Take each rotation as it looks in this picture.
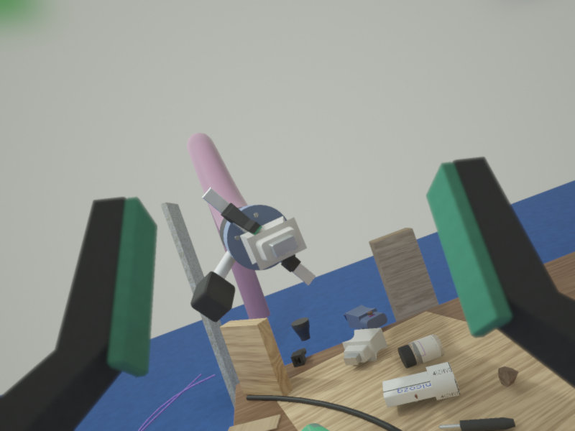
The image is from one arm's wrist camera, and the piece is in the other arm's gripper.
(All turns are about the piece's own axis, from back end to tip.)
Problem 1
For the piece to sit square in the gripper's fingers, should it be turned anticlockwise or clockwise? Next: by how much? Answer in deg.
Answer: 26° anticlockwise

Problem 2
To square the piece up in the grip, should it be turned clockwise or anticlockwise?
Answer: Anticlockwise
